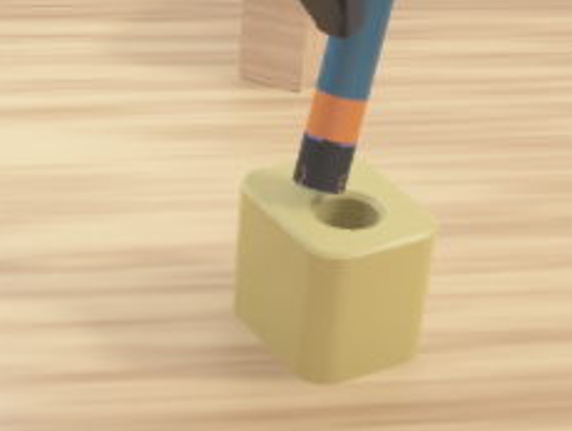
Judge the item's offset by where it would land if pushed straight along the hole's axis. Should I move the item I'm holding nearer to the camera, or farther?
I should move it nearer.
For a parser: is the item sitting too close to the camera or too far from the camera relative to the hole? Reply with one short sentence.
It is too far from the camera.
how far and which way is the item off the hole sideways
6.1 mm left
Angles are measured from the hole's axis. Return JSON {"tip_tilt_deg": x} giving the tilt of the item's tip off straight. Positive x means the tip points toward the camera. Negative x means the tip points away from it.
{"tip_tilt_deg": 17}
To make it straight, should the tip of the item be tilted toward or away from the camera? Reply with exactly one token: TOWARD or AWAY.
AWAY
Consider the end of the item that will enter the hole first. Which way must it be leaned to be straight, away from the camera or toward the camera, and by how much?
Away from the camera, 17°
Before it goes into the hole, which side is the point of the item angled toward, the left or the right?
It's angled toward the left.
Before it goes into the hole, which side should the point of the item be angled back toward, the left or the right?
It should be angled back toward the right.
